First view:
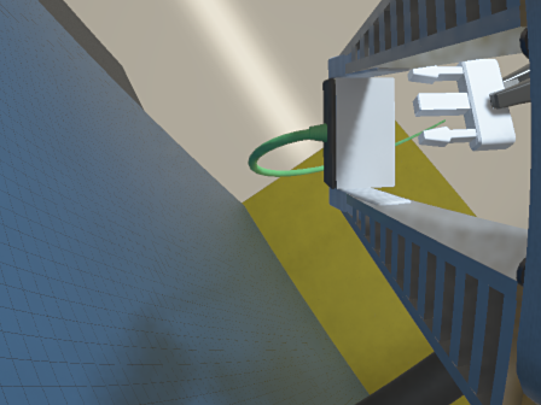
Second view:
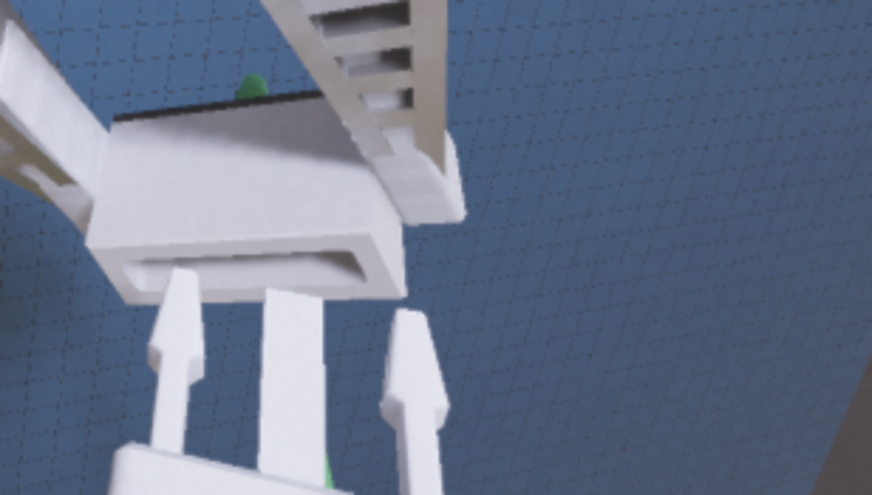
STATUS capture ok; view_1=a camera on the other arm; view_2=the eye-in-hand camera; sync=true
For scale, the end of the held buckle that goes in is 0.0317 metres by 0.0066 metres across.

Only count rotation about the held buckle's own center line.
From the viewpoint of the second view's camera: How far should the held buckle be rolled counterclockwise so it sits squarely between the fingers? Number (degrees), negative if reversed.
27
